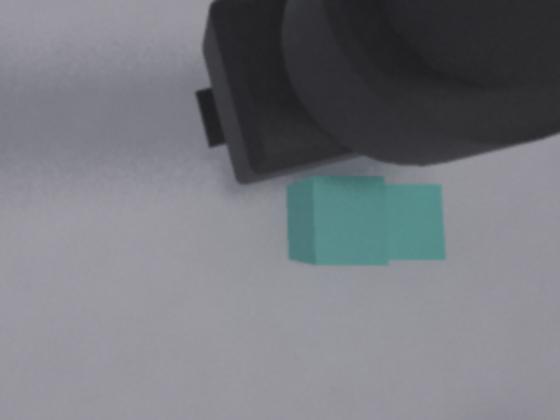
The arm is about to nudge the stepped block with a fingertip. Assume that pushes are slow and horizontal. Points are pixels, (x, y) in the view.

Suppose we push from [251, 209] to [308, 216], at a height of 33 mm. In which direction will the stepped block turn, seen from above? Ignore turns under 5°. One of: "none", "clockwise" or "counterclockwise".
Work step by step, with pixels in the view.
In the view, it goes mostly right.
The center of mass is at [346, 221].
The push's line passes through the center of mass.
Pushing right, through the center of mass, slides it with almost no turn.
Answer: none
